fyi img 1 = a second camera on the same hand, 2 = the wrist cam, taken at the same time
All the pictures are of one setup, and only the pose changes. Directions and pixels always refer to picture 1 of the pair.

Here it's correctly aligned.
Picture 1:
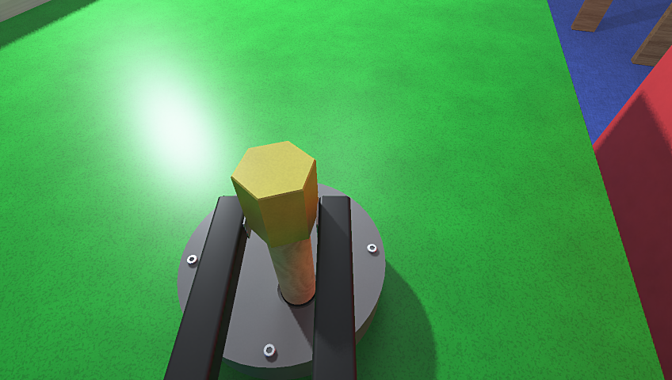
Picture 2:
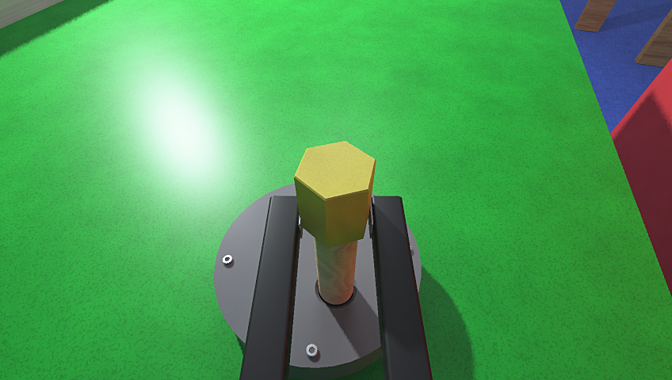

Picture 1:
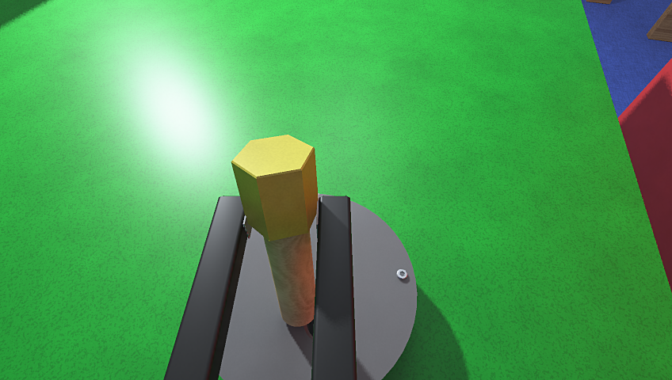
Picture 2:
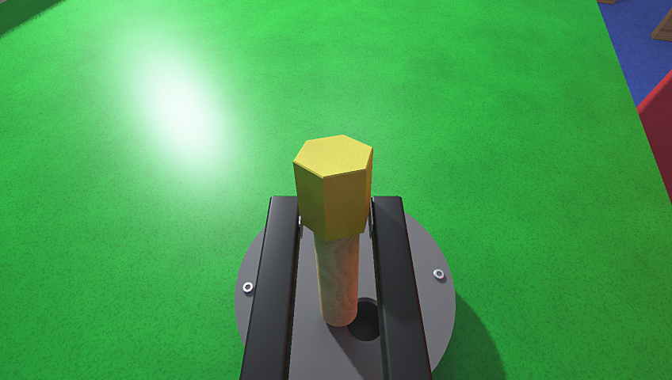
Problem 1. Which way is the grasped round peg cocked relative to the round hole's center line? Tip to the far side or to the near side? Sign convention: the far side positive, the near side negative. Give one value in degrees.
-16
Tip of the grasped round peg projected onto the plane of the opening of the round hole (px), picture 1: [299, 310]

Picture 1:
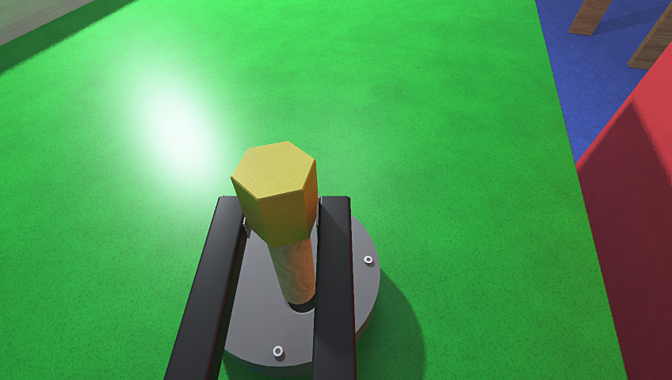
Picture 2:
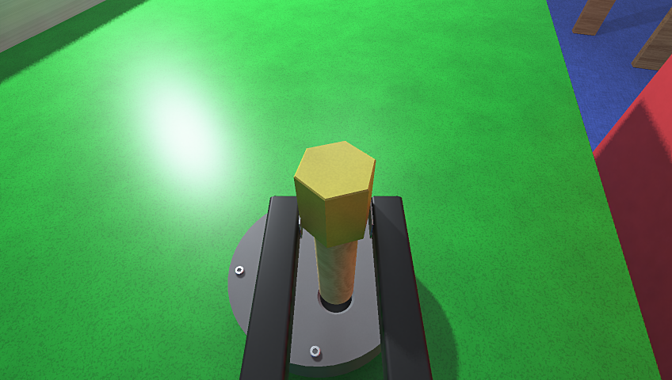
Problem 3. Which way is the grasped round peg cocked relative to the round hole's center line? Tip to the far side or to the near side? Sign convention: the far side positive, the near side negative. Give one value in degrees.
0
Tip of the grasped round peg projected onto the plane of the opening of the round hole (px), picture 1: [302, 305]

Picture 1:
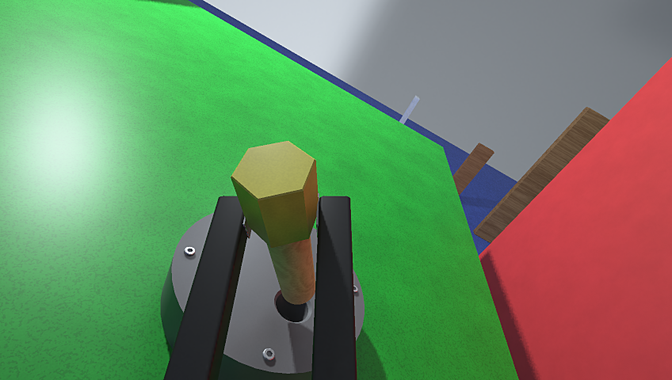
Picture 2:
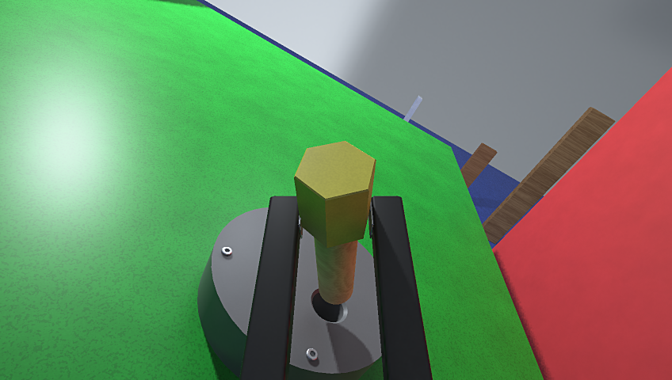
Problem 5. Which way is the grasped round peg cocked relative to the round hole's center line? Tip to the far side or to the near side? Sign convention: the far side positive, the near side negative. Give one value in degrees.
28
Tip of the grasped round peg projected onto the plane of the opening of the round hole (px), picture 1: [289, 302]

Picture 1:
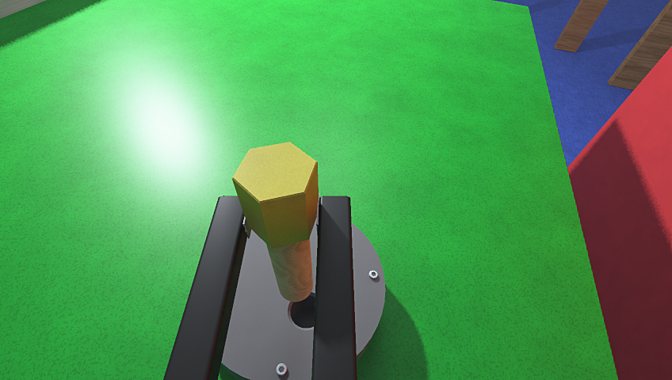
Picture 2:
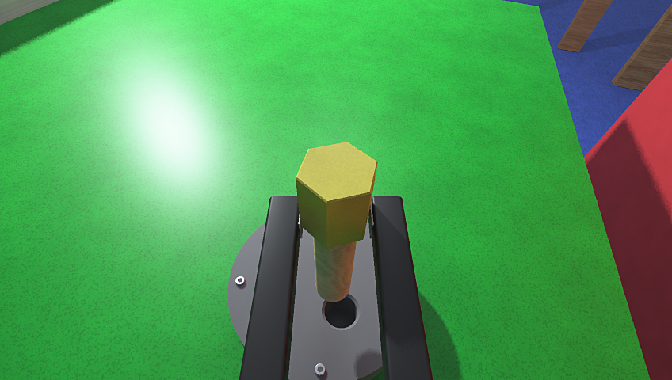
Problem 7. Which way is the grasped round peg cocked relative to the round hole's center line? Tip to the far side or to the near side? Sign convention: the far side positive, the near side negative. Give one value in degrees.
1
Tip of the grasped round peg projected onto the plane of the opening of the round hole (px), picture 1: [297, 302]

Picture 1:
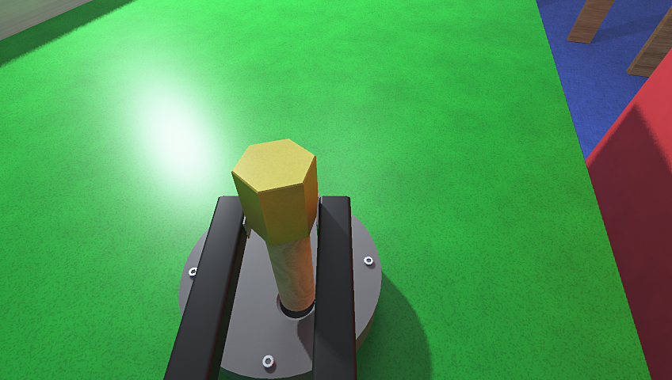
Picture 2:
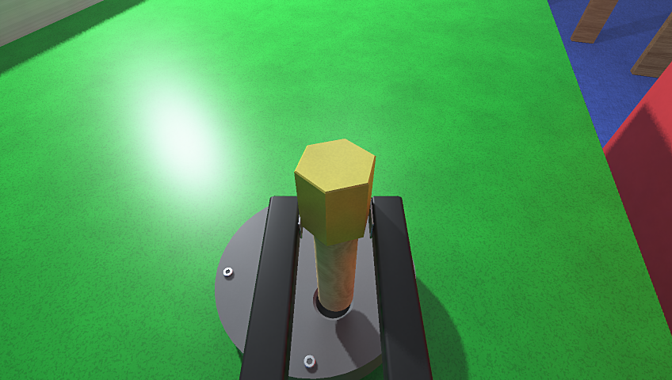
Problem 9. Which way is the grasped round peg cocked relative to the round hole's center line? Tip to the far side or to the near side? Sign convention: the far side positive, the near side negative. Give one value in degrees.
-2
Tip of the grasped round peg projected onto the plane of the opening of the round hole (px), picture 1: [299, 301]
